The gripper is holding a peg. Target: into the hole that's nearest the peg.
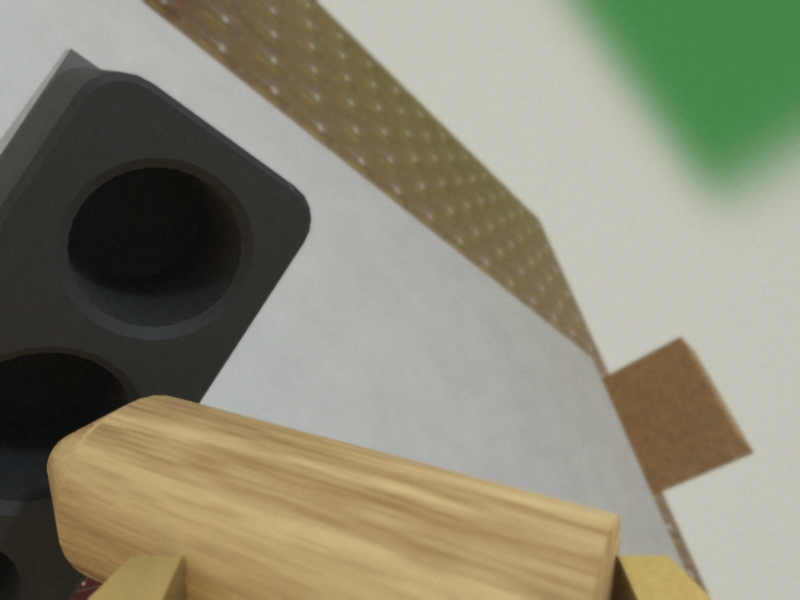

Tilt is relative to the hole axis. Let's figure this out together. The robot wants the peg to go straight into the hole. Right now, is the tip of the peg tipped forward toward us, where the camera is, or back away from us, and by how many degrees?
Back away from us, 6 degrees.
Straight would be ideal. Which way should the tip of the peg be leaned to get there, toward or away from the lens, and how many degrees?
Toward the lens, 6°
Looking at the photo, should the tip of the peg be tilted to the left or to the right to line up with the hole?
To the right.
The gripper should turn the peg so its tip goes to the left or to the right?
So the tip goes to the right.
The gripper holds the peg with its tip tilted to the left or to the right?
The tip is tilted to the left.
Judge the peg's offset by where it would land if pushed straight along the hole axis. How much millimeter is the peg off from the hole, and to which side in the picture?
4 mm to the right
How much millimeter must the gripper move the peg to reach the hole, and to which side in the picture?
4 mm to the left
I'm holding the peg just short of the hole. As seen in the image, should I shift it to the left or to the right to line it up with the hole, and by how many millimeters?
To the left, 4 mm
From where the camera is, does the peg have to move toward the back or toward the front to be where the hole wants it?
front
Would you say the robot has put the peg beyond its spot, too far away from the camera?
Yes
